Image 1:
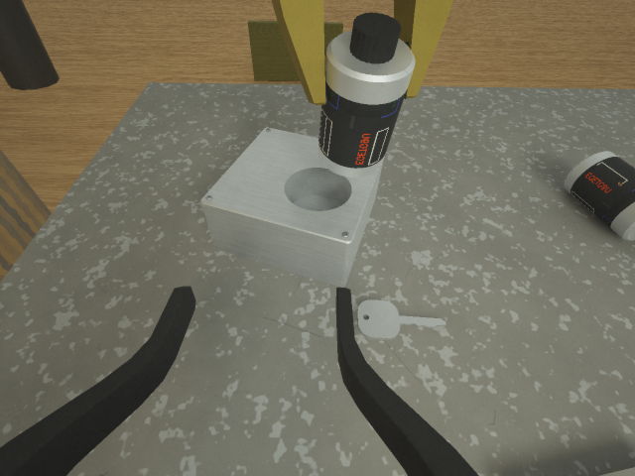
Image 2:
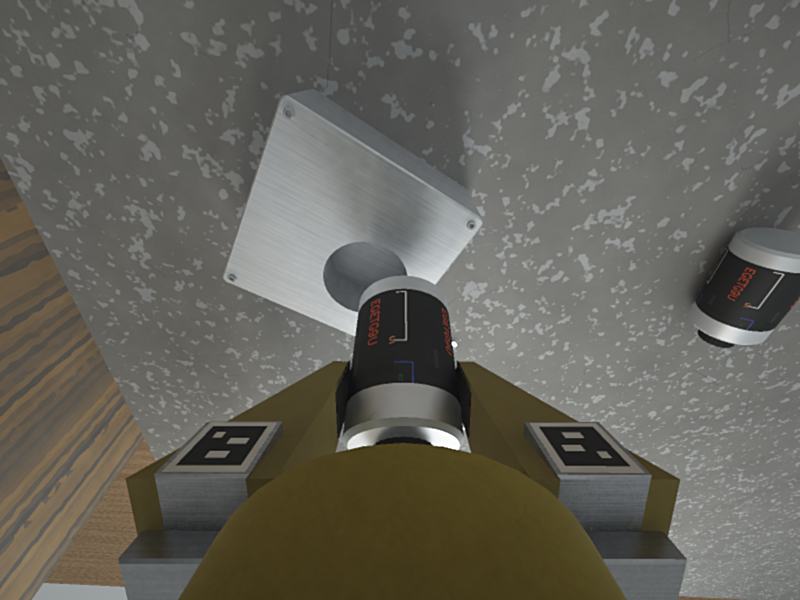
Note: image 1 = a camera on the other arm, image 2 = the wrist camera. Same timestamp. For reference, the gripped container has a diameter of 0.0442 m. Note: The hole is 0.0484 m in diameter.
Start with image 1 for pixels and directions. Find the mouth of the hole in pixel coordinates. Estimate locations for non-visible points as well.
(318, 187)
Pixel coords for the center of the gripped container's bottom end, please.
(350, 154)
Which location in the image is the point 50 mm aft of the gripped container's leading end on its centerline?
(364, 86)
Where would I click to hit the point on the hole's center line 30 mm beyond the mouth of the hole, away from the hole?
(319, 151)
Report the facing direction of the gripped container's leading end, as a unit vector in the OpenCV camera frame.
[-0.07, 0.51, 0.86]
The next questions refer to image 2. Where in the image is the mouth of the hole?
(365, 280)
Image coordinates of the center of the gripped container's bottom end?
(403, 304)
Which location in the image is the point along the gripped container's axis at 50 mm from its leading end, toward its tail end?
(403, 397)
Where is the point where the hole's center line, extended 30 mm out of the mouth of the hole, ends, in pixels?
(359, 312)
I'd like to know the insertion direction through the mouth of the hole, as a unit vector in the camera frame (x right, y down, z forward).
[0.00, -0.58, 0.81]
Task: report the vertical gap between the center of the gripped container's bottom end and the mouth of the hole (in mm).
25 mm
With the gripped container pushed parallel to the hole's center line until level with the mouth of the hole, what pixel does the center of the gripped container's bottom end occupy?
(403, 278)
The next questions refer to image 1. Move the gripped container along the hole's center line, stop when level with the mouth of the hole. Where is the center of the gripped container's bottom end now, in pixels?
(346, 183)
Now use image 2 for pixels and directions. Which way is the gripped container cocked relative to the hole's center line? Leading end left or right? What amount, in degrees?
Left, 1.3°
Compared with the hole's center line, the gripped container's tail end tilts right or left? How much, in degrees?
Right, 1.3°
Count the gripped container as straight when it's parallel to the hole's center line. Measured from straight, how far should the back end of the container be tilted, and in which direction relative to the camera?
11.2°, toward the camera
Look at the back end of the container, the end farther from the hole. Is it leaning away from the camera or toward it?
Away
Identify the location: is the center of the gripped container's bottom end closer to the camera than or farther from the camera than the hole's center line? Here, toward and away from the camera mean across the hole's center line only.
Closer
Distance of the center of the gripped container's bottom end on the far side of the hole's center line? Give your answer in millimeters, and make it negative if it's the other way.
-3
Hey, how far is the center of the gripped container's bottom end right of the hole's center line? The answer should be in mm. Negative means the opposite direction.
+21
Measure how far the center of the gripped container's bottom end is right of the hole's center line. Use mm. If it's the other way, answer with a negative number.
+21
